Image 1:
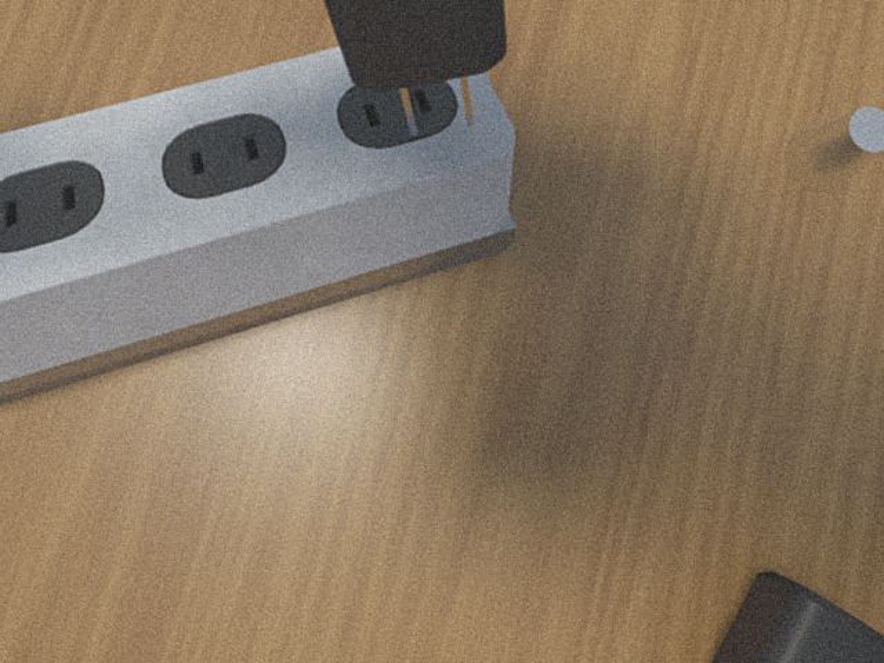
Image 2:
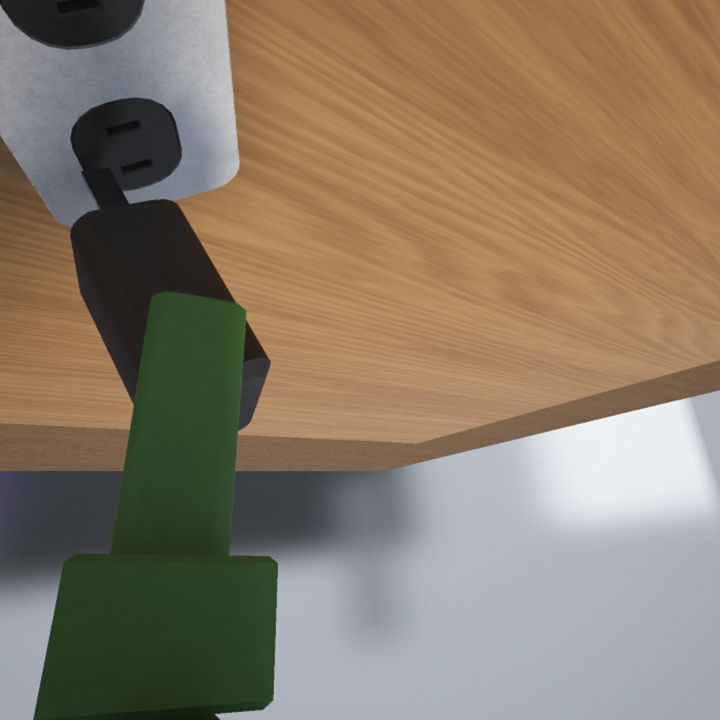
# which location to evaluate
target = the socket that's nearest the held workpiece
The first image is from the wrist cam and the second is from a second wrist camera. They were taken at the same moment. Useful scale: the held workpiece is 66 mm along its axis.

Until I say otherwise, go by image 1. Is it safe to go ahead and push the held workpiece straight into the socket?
No. Swing the held workpiece's back end 7° to the right and 3° nearer to the camera, pivoting on its leading end. Twist it 14° anticlockwise, as seen from its back end. Shift the held workpiece 10.1 mm to the left and 8.7 mm further from the camera. Then slide it straight in.
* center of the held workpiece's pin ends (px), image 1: (442, 122)
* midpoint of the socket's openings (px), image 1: (397, 107)
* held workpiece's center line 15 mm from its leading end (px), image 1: (430, 64)
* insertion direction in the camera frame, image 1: [0.04, 0.43, 0.90]
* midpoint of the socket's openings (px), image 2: (130, 148)
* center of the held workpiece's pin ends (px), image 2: (97, 191)
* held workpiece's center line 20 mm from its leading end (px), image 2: (129, 253)
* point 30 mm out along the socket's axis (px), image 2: (176, 254)
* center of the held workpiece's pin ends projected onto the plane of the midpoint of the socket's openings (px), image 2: (93, 183)
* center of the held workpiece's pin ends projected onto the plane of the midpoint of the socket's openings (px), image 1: (442, 130)
